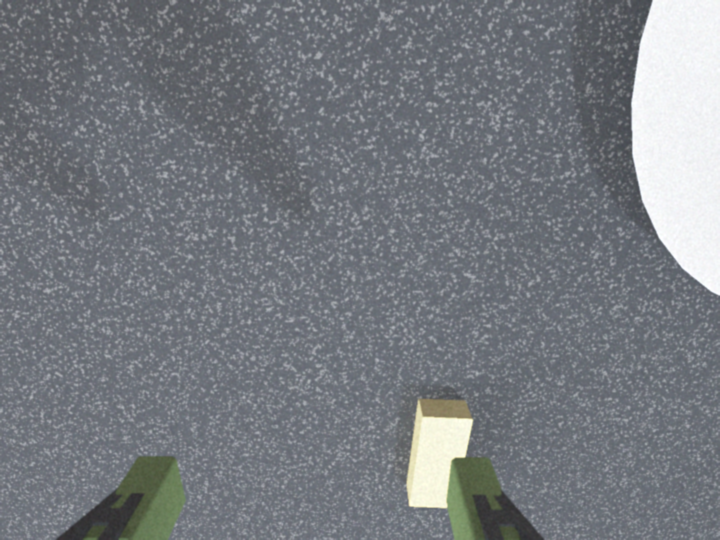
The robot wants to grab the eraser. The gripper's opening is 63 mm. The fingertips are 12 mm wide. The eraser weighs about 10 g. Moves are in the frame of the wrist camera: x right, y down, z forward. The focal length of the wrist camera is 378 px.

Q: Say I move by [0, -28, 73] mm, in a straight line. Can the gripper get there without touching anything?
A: No

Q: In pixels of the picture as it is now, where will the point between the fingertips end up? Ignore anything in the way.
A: [335, 319]

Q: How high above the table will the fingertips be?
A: -9 mm

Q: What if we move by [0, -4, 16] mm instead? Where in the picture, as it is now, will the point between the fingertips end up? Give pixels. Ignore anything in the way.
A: [322, 433]

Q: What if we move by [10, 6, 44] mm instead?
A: [358, 428]

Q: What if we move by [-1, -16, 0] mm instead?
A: [309, 413]

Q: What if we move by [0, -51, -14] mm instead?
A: [306, 262]

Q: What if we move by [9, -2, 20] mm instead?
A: [353, 435]

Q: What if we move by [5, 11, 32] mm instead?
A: [343, 458]

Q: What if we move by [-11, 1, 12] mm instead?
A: [281, 460]

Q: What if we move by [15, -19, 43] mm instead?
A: [373, 356]
